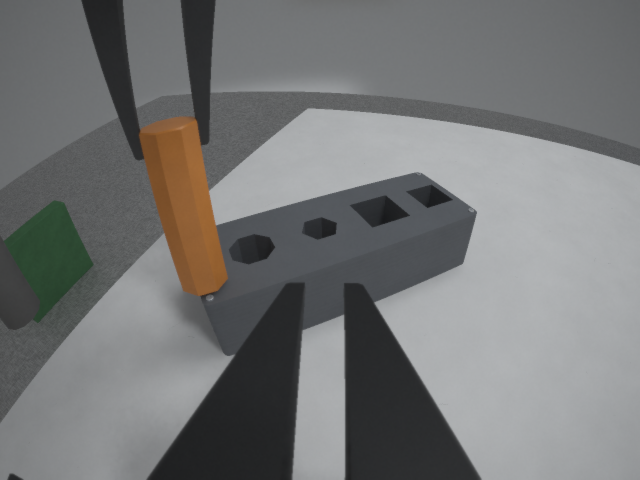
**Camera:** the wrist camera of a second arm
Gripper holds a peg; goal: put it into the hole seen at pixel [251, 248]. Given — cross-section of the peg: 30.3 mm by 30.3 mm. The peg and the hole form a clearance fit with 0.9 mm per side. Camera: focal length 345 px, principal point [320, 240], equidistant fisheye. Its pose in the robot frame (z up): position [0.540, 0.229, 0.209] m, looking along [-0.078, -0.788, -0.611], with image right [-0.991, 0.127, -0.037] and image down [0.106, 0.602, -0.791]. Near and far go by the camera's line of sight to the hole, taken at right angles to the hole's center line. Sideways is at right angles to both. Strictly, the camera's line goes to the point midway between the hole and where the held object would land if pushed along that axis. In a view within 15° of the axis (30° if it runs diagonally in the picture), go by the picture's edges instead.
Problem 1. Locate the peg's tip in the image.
[204, 280]
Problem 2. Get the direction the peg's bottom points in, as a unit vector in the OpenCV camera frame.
[0.03, 0.83, 0.56]
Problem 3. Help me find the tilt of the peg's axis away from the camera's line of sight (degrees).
52
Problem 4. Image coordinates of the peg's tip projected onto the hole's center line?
[251, 245]
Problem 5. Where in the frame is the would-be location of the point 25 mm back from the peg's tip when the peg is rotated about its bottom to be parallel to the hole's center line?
[194, 250]
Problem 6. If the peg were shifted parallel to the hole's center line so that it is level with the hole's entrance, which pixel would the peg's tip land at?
[205, 283]
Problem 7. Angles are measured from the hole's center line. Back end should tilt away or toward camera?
toward
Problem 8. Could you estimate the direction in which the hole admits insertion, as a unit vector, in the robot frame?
[0.00, 0.00, -1.00]
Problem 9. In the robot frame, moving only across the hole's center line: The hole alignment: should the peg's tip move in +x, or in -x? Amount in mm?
30.5 mm -x
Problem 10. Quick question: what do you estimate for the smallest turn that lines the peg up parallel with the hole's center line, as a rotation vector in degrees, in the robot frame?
[-4, 1, 0]
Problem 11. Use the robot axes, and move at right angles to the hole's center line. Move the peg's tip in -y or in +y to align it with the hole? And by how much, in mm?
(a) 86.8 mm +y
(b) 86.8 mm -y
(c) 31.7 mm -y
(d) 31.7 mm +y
c
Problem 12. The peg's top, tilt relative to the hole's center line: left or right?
right
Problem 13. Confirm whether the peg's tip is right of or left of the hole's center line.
left
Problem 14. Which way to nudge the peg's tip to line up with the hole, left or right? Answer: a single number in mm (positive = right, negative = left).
37.4
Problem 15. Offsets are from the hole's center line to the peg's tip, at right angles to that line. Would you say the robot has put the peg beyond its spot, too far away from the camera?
No
